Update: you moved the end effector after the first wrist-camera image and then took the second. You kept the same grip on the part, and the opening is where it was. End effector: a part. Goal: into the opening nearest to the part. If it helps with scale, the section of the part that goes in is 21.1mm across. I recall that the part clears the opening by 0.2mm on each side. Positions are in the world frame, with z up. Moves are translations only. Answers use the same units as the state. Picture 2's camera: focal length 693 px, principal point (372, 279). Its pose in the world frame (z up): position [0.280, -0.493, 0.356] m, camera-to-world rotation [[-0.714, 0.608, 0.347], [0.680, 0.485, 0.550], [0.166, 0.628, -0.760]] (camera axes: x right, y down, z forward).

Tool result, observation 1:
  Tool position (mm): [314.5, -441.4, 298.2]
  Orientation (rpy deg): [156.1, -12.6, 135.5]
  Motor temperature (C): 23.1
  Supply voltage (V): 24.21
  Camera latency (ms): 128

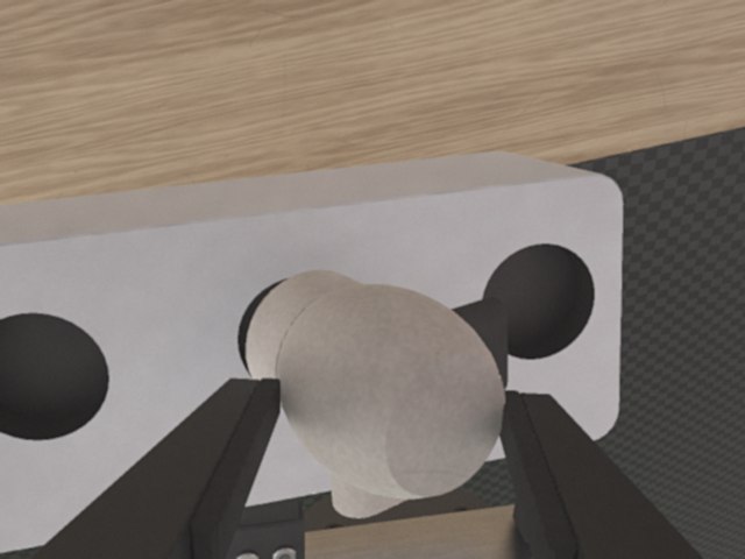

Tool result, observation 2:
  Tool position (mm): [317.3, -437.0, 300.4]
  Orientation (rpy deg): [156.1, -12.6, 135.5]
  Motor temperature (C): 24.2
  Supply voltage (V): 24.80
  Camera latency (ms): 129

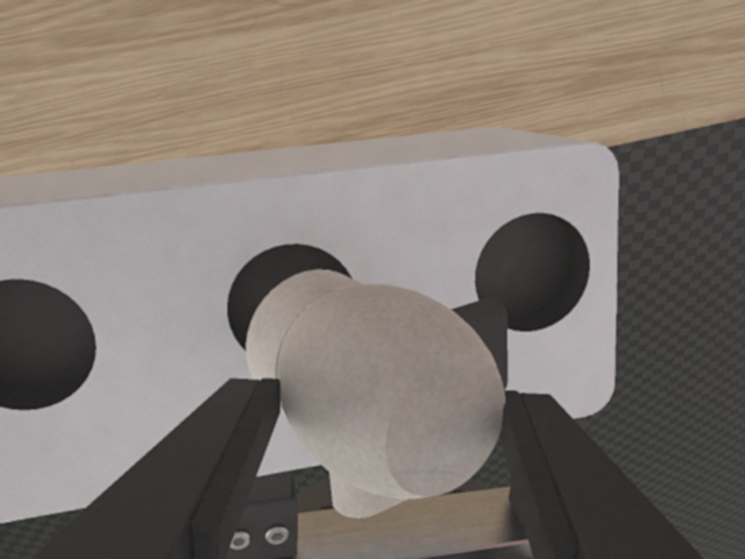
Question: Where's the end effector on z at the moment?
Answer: 300.4
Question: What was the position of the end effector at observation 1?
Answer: [314.5, -441.4, 298.2]
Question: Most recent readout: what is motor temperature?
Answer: 24.2 C
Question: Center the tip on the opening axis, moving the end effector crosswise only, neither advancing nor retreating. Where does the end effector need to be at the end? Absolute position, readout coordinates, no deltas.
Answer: [317.3, -438.8, 299.9]
